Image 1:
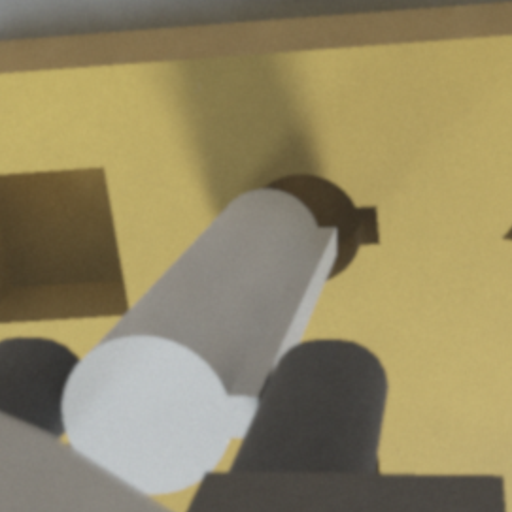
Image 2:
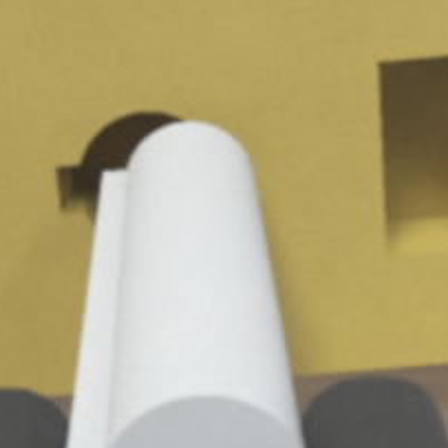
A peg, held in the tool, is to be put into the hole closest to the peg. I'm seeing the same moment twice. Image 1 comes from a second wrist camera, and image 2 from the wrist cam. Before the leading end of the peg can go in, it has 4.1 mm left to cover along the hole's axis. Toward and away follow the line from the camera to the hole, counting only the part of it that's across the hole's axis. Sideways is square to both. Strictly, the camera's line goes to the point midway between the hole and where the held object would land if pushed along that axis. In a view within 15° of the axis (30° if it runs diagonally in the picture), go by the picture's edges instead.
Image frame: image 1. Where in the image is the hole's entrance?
[304, 230]

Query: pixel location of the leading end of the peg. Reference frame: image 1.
[267, 240]

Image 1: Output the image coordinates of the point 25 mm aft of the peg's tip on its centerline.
[241, 278]

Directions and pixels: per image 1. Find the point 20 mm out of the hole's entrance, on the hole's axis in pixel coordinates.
[291, 271]

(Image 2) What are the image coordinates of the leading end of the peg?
[189, 185]

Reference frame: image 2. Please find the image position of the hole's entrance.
[149, 182]

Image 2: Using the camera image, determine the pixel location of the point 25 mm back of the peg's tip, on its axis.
[193, 251]

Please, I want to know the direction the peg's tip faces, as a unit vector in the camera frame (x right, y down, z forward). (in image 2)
[0.00, -0.43, 0.90]

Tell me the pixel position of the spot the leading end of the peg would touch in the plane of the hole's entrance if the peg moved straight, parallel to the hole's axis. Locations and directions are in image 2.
[190, 178]

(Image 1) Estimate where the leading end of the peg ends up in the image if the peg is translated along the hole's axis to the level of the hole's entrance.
[270, 232]

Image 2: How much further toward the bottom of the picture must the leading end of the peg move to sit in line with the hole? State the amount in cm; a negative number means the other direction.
0.06

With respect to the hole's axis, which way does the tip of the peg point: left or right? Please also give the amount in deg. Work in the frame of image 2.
1.6° left

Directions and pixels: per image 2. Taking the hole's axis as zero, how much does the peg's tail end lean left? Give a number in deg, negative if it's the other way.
-1.6

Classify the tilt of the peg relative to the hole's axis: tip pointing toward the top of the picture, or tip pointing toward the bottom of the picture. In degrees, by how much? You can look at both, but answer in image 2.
5.7° up

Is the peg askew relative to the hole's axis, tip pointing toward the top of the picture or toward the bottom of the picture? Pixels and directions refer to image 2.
up

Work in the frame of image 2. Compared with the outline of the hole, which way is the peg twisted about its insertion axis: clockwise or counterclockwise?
It's twisted clockwise.

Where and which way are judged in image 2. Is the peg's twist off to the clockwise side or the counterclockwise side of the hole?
clockwise
